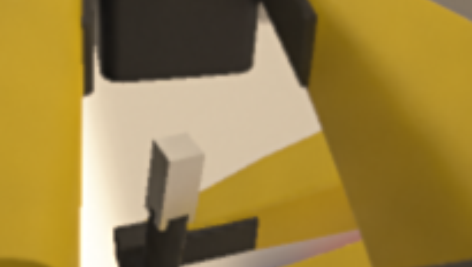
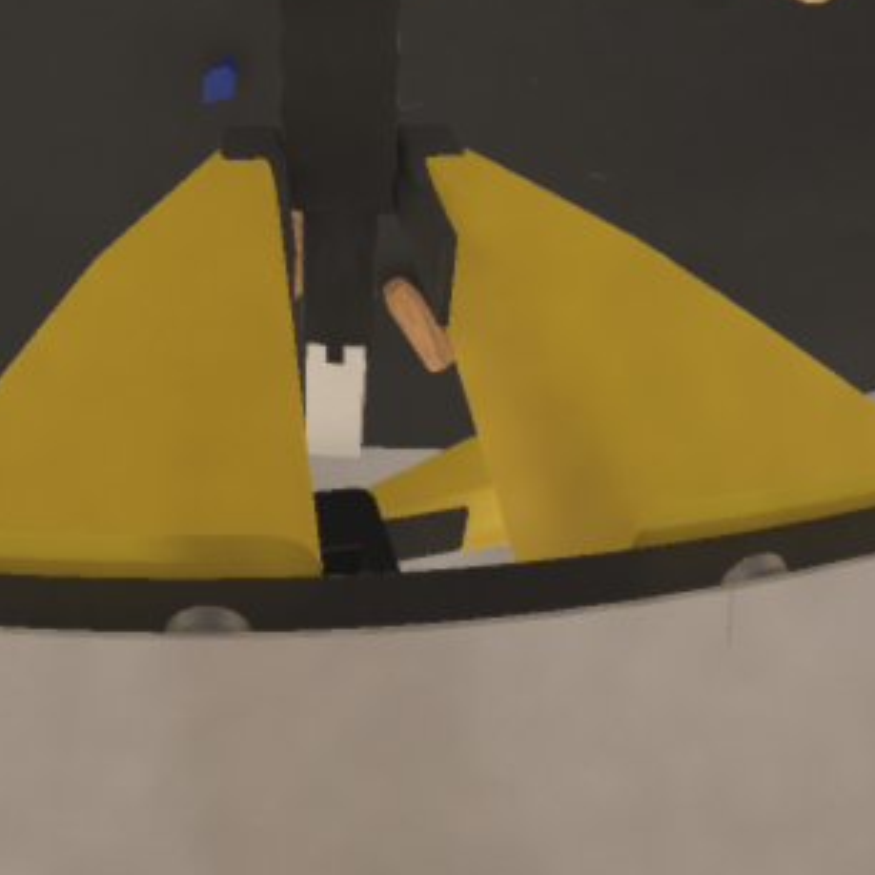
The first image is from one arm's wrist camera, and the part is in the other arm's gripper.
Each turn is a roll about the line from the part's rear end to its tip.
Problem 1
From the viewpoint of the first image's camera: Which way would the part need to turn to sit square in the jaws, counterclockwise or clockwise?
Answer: Clockwise

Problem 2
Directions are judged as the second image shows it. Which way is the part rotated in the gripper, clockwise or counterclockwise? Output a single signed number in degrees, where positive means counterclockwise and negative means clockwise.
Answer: -10
